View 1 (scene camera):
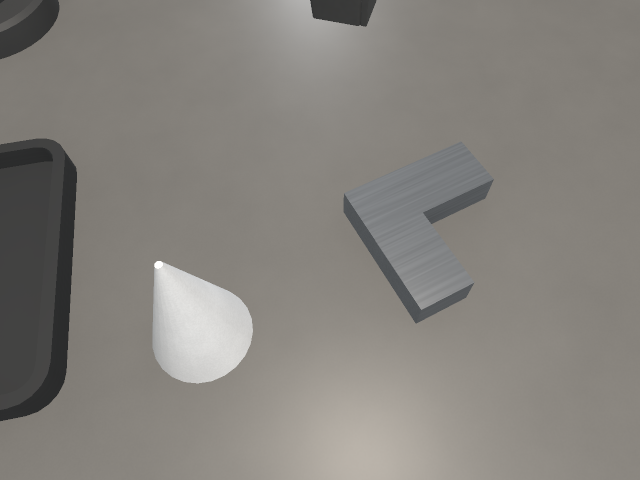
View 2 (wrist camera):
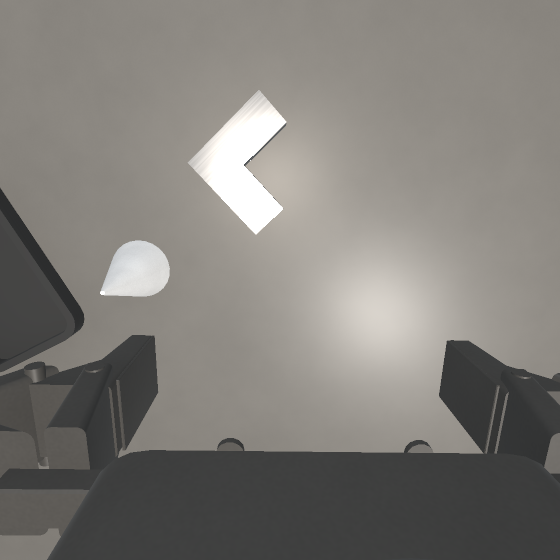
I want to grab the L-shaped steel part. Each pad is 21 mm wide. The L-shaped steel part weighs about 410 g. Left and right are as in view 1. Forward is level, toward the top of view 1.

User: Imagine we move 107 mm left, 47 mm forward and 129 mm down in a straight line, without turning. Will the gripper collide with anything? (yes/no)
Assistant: no
